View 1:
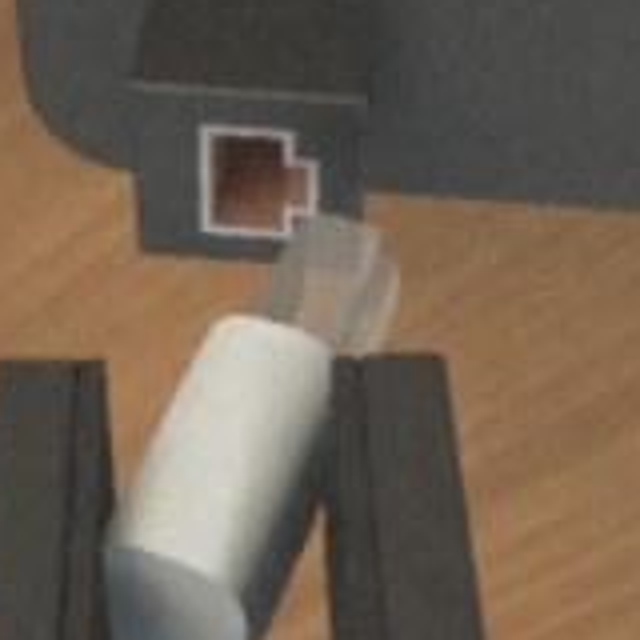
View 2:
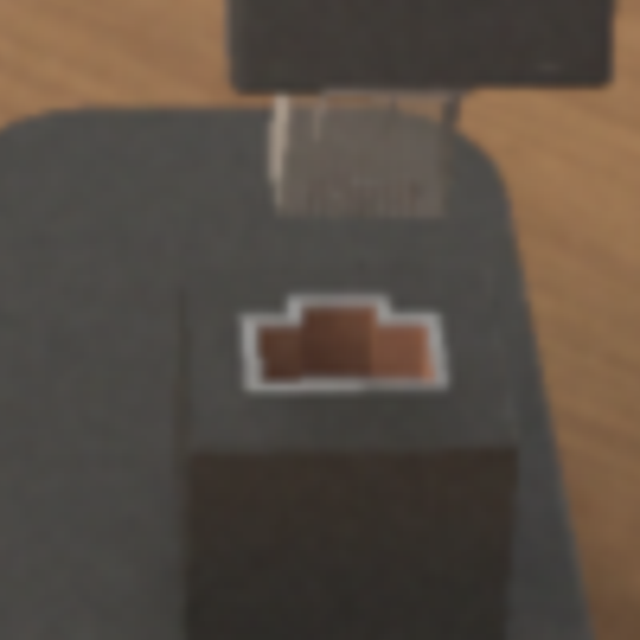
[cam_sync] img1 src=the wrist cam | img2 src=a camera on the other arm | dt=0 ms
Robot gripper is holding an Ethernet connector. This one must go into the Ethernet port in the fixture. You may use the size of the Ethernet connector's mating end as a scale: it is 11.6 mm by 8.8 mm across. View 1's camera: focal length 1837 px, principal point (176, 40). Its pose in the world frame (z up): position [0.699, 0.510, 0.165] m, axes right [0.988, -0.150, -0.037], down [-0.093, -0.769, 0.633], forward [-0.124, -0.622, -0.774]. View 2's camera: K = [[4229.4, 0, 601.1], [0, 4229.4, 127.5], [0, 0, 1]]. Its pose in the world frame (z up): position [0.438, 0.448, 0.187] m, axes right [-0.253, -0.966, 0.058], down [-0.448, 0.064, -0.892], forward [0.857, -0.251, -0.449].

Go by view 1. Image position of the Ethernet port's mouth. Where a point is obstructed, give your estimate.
(247, 182)
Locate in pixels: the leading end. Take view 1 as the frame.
(341, 261)
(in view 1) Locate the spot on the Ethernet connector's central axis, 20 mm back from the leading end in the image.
(259, 432)
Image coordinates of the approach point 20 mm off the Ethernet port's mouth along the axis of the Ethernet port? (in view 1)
(221, 346)
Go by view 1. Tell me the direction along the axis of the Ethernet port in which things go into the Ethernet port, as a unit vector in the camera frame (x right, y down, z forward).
[0.14, -0.63, 0.77]
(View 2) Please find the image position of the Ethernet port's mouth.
(344, 352)
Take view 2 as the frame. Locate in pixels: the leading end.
(356, 182)
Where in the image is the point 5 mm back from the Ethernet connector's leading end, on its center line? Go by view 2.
(363, 134)
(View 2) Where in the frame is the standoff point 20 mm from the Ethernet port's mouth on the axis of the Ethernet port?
(355, 105)
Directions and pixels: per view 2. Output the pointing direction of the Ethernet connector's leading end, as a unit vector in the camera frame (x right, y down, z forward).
[-0.13, 0.67, 0.73]
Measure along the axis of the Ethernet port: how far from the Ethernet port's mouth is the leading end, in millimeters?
7.8 mm
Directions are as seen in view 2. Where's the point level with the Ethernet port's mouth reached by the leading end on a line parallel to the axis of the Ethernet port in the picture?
(352, 275)
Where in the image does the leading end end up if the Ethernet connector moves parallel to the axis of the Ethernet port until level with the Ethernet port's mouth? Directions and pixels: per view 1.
(346, 200)
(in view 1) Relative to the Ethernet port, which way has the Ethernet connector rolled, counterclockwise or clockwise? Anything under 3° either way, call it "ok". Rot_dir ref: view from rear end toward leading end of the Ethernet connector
ok
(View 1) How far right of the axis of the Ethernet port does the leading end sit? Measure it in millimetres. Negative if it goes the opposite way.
9.3
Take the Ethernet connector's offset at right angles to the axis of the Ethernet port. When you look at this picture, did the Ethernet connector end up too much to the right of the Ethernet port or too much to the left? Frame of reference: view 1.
right
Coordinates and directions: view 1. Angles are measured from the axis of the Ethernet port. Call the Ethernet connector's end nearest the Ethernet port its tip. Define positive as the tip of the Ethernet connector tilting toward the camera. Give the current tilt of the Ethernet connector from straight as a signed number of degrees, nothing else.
3
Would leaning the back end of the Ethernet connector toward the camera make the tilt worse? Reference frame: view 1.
No
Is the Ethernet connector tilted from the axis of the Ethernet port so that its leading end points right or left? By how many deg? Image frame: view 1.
15° right
